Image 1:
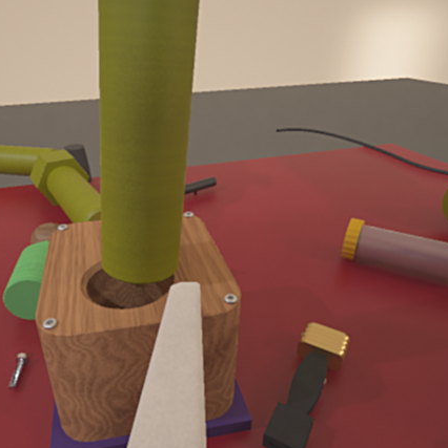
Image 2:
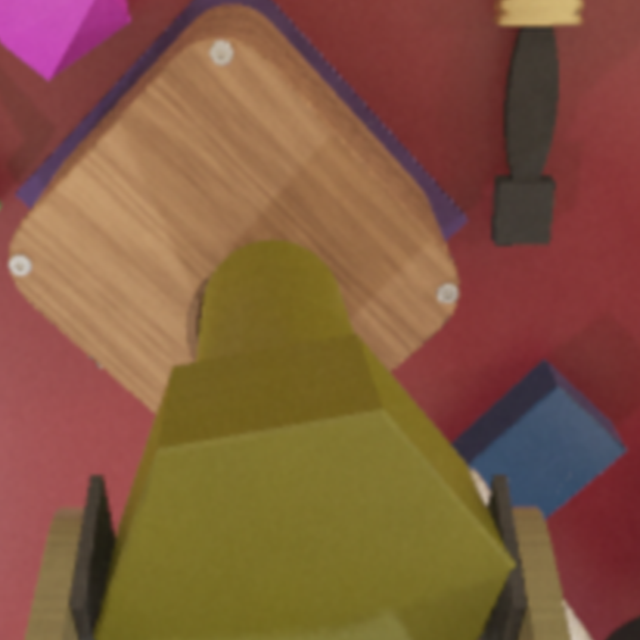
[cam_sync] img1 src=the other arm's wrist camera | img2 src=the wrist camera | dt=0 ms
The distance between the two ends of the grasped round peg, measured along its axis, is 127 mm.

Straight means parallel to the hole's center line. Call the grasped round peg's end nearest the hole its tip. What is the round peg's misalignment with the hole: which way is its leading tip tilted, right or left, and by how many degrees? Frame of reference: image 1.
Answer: Left, 5 degrees
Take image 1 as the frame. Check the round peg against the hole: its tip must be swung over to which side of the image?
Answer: Right
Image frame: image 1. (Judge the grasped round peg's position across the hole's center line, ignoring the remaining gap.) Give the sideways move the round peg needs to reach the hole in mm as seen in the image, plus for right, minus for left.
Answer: -5.1 mm
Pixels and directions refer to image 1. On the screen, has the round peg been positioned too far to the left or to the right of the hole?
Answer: It has been positioned too far to the right.
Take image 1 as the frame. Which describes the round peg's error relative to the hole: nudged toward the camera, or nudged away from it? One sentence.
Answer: It's nudged away from the camera.
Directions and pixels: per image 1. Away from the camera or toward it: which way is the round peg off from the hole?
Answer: away
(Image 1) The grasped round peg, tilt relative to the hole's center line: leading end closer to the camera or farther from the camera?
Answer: Closer
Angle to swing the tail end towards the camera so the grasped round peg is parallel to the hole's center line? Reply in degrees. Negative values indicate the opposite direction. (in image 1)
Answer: 3
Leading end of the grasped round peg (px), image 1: (140, 266)
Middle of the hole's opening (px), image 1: (127, 278)
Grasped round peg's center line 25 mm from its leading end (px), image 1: (142, 205)
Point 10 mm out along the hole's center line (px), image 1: (125, 256)
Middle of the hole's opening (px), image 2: (266, 331)
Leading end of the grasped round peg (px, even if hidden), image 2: (272, 307)
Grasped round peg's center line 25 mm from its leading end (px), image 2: (275, 340)
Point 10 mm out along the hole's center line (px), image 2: (266, 349)
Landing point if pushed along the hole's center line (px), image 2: (272, 303)
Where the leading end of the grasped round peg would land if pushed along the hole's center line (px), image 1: (140, 271)
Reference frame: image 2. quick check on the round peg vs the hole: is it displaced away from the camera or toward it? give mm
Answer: toward the camera, 6.3 mm
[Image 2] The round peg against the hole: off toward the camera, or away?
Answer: toward the camera
